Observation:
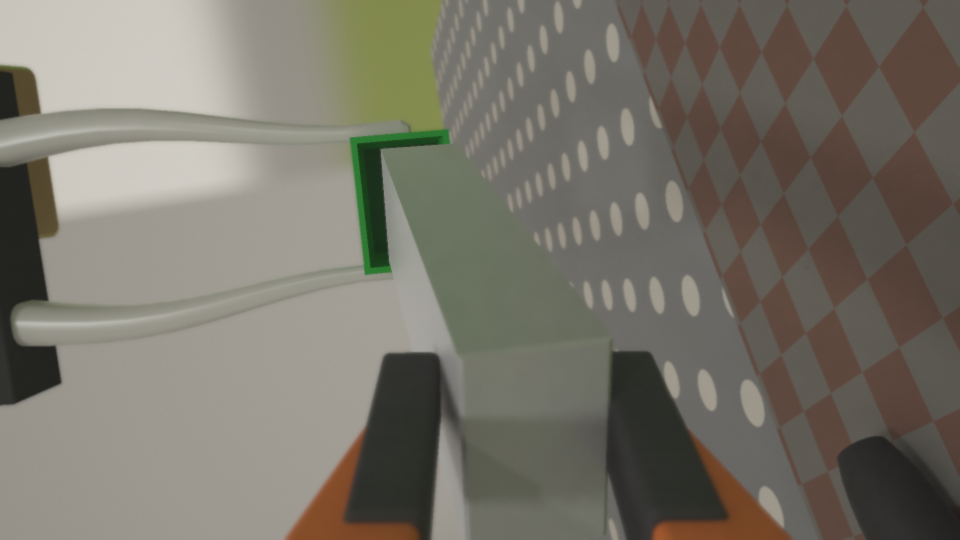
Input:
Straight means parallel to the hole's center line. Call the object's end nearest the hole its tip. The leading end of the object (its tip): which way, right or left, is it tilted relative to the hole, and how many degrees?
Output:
Left, 5°
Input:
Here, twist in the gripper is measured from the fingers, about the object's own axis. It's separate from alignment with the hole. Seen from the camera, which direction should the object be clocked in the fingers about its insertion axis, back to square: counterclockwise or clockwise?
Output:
clockwise
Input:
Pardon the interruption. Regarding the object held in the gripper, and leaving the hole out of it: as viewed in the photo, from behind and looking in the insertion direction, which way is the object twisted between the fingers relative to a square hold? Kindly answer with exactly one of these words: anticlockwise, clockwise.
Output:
anticlockwise
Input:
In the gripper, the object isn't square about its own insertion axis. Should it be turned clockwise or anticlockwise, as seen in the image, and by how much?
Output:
clockwise, 2°
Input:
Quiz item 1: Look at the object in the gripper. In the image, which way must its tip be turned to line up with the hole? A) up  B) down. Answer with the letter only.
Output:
B
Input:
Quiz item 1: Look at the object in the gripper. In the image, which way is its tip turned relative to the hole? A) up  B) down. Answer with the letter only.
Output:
A
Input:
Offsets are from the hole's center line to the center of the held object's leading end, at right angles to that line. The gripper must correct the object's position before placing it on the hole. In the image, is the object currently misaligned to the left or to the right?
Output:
To the right
